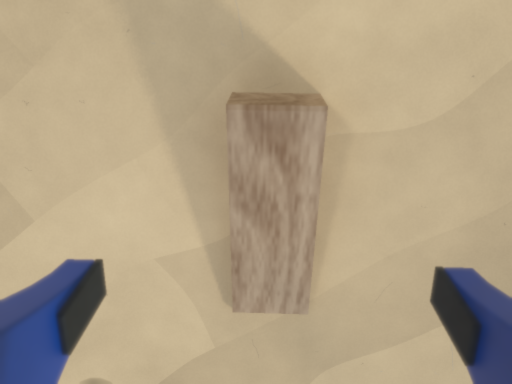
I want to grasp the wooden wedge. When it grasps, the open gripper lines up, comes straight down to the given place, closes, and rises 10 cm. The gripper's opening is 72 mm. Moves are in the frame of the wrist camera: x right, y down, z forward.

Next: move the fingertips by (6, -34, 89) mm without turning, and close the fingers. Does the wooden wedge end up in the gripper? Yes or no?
Yes
